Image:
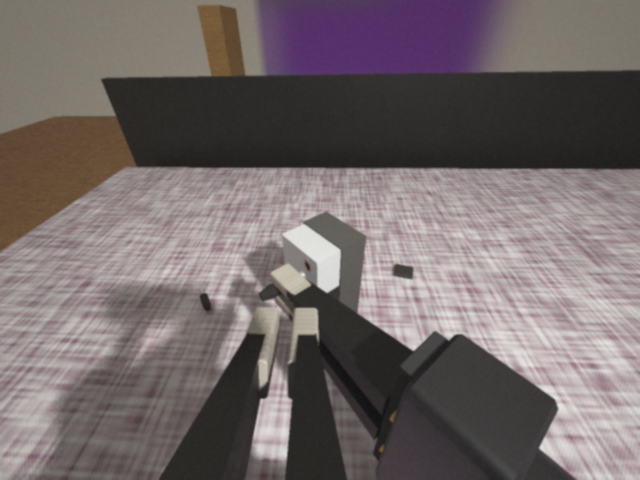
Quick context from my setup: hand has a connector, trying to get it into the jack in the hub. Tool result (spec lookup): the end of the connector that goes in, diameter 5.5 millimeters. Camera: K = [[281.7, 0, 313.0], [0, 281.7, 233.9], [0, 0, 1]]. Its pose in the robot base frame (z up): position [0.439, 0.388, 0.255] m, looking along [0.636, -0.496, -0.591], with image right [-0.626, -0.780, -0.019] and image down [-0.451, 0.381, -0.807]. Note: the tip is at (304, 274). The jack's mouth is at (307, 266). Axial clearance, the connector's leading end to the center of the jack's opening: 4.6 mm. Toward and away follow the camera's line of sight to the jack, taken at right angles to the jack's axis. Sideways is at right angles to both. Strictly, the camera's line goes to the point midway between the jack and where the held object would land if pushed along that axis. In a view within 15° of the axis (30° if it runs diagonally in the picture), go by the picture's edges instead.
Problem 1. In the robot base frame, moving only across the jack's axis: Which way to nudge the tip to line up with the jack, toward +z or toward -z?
+z
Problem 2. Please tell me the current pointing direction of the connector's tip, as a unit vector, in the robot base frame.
[-0.08, -1.00, 0.06]
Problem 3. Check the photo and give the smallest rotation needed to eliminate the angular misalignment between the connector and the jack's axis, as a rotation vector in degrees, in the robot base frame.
[3, 0, 4]
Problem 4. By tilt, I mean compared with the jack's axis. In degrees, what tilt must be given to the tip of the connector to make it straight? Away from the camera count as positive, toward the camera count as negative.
+5°
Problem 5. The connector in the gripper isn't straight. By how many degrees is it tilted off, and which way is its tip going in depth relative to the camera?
5°, tip toward the camera
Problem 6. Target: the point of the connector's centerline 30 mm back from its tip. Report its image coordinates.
(265, 294)
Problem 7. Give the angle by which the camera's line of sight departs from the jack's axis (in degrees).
64°
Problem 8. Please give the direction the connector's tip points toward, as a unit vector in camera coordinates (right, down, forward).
[0.82, -0.39, 0.41]
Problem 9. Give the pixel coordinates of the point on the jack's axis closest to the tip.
(302, 269)
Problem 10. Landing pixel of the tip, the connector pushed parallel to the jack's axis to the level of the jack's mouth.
(309, 271)
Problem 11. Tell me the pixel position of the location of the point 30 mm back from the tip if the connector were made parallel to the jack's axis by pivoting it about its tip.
(266, 295)
